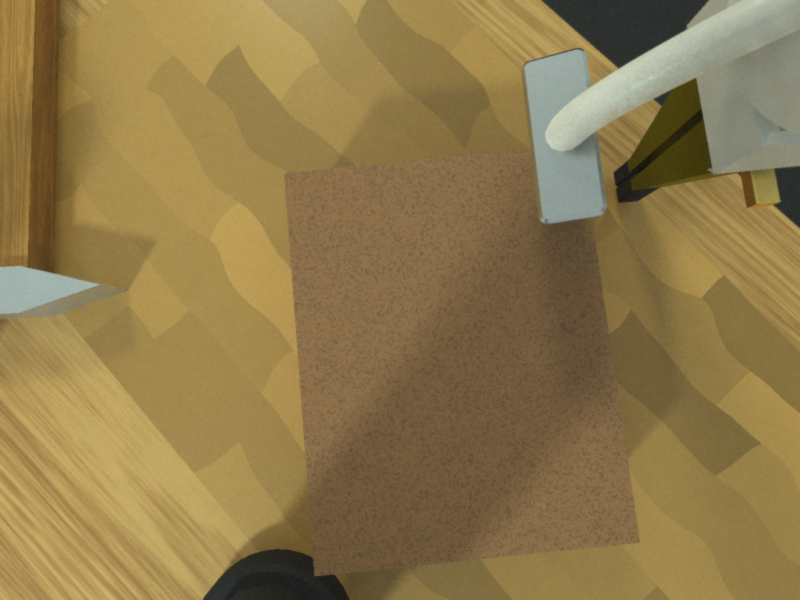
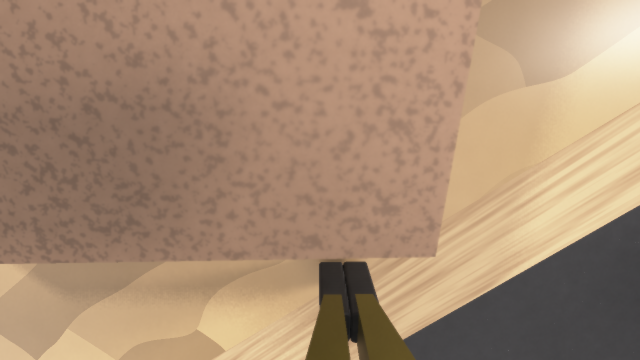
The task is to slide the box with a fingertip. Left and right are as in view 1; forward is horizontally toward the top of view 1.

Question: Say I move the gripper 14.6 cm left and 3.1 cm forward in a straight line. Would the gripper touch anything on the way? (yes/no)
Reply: yes
